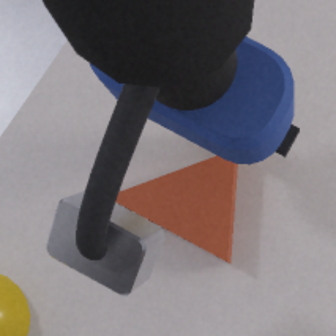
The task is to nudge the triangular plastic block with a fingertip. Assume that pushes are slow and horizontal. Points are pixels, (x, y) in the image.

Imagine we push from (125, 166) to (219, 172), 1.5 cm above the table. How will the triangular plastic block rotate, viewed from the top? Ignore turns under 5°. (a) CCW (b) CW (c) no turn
b
